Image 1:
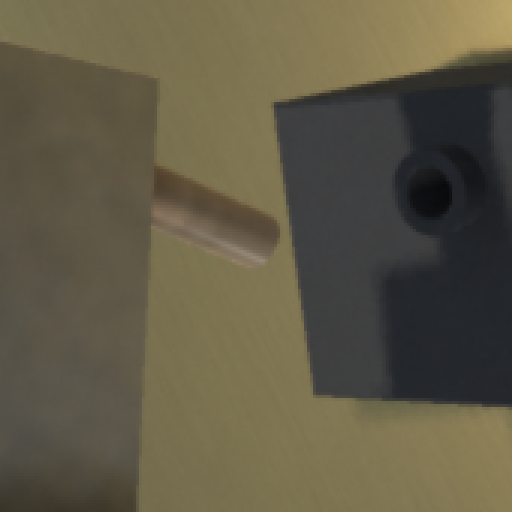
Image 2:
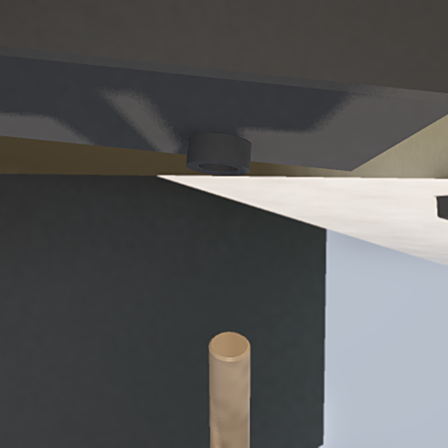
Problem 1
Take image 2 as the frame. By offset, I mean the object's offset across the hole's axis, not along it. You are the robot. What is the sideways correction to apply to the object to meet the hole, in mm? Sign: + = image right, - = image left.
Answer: -3.9 mm

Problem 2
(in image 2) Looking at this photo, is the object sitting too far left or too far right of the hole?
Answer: It's sitting too far right.

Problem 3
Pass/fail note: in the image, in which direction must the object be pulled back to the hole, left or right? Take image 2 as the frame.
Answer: Left

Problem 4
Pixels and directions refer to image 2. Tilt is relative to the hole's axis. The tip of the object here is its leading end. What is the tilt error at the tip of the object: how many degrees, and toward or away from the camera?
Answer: 31° toward the camera

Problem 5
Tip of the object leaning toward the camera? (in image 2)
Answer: Yes

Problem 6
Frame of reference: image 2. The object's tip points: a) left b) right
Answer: a

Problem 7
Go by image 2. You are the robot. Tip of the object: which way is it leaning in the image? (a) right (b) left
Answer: b
